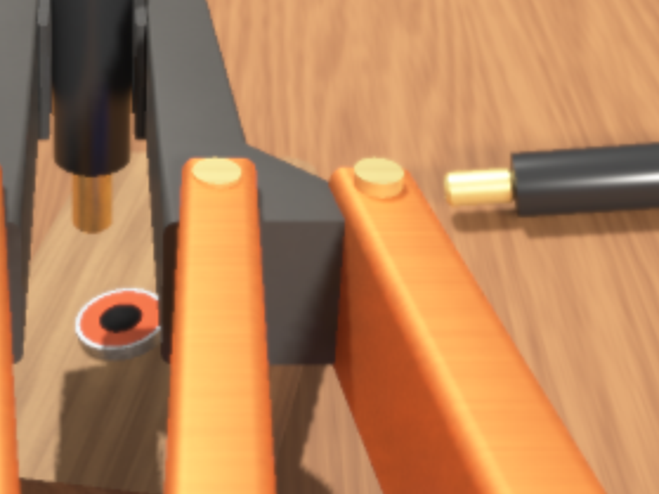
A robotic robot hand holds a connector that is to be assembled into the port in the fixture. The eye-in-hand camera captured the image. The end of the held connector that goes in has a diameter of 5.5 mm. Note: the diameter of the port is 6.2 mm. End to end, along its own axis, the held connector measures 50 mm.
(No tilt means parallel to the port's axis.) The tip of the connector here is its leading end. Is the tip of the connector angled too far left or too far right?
Too far left

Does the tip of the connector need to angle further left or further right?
Further right

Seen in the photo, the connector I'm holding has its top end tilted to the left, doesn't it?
No

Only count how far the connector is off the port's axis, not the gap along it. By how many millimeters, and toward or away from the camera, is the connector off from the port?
1.7 mm away from the camera.

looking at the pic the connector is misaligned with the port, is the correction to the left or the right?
to the right

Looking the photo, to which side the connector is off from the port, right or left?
Left
